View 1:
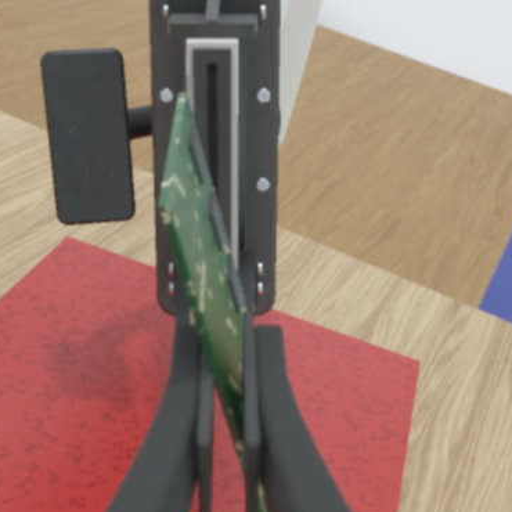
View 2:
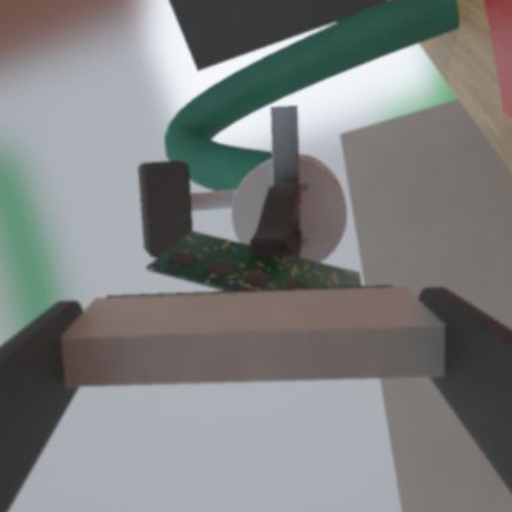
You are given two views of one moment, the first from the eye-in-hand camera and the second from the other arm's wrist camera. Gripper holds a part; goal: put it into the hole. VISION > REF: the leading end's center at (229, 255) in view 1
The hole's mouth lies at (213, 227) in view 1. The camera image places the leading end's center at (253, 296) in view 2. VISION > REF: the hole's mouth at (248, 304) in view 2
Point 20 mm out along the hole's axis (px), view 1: (212, 248)
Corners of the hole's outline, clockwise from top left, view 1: (207, 69), (216, 69), (218, 369), (209, 370)
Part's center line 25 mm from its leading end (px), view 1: (229, 308)
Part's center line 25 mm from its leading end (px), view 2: (262, 275)
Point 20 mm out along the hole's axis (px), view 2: (247, 285)
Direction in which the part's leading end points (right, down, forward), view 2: [-0.21, 0.16, -0.96]
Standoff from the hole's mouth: 19.4 mm
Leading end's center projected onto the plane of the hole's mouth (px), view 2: (254, 316)
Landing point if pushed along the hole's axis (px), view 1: (228, 235)
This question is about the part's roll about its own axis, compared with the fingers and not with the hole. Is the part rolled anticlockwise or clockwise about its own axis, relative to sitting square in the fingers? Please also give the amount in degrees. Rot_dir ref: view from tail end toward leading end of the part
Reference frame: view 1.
15° anticlockwise
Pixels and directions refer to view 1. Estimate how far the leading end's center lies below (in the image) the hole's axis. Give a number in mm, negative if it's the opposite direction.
1.8
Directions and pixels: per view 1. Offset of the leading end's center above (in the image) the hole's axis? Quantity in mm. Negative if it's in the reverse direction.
-1.8
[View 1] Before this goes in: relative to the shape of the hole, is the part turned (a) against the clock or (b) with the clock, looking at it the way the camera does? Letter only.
a
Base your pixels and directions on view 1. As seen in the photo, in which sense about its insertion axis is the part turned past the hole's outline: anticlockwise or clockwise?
anticlockwise
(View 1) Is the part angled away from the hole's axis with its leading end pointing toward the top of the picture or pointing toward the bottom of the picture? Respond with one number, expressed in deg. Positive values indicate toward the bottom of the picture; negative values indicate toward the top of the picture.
-10
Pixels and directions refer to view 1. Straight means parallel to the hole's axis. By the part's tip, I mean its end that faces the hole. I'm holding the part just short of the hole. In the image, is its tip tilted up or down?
Up
